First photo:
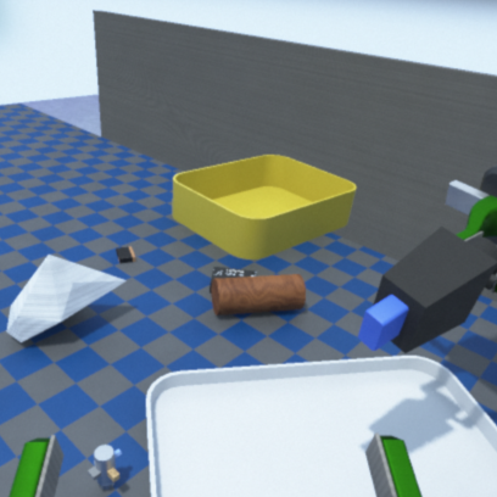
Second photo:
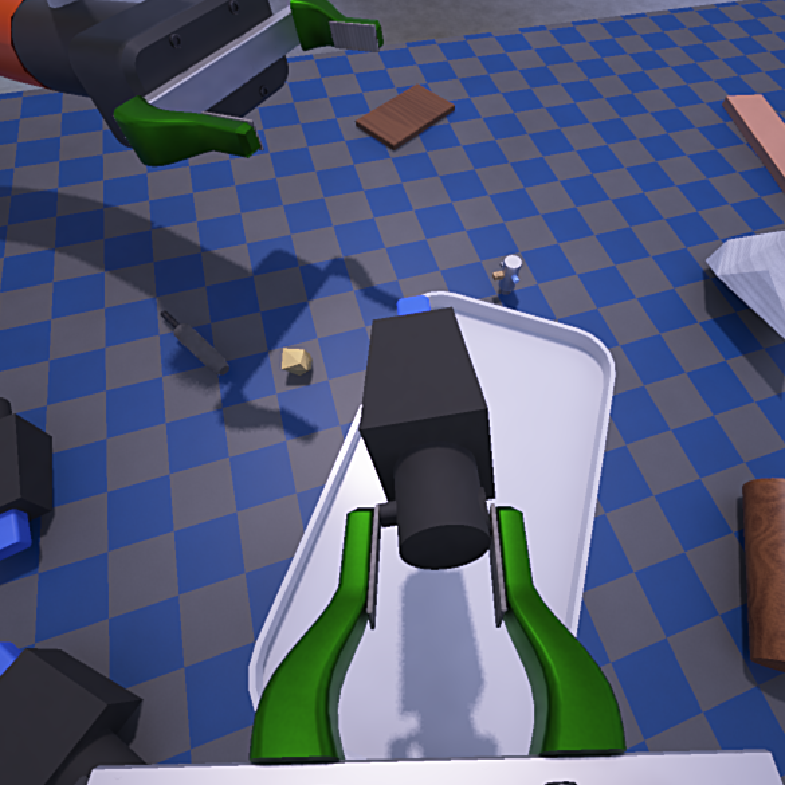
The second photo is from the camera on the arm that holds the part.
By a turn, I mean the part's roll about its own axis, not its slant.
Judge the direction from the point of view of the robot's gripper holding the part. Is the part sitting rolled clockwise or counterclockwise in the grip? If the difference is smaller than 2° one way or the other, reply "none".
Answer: counterclockwise
